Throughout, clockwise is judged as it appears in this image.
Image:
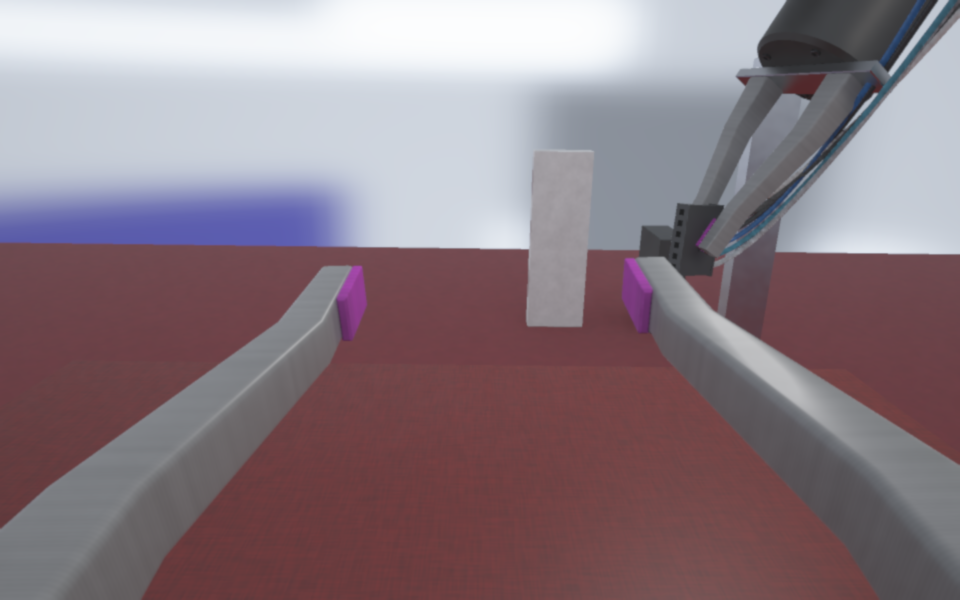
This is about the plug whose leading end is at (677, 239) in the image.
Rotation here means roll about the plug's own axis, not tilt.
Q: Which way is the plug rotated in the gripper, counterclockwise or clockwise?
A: Counterclockwise
